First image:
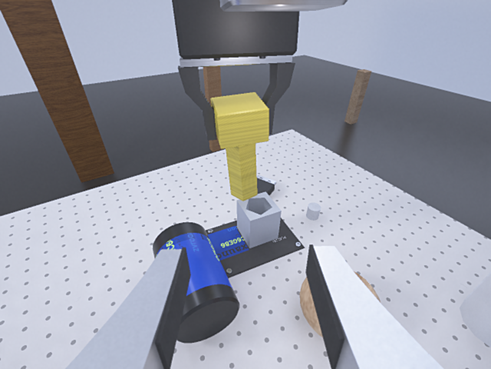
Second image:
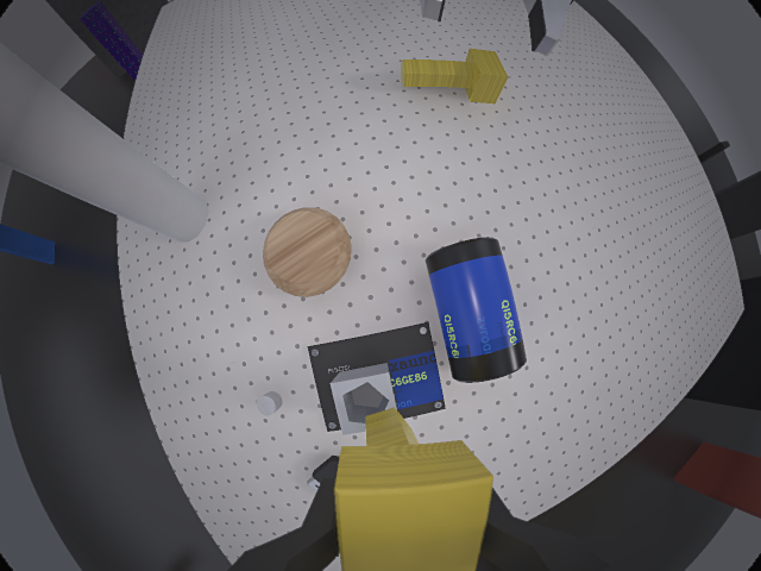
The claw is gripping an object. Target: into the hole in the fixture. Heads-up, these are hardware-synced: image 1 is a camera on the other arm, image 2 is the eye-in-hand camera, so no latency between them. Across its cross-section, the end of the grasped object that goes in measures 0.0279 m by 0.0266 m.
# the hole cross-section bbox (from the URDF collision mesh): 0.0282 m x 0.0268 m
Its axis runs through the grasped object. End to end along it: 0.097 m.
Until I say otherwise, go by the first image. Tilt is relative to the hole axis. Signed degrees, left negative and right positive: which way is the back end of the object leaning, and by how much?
-4°
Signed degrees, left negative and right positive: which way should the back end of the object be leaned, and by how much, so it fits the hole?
+4°
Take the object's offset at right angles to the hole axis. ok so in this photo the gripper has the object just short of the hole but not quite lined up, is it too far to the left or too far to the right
too far to the left
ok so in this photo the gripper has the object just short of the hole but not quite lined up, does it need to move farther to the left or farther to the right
farther to the right
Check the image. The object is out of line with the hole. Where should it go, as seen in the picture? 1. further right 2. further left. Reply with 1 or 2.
1
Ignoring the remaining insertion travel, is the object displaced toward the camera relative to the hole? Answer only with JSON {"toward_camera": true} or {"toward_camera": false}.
{"toward_camera": false}
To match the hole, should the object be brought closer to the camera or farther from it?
Closer
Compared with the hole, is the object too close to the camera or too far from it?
Too far
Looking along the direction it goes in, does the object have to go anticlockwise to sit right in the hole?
Yes
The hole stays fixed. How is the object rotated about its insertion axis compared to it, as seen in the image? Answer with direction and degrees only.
clockwise 12 degrees
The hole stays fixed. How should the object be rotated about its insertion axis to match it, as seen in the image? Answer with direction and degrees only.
counterclockwise 12 degrees
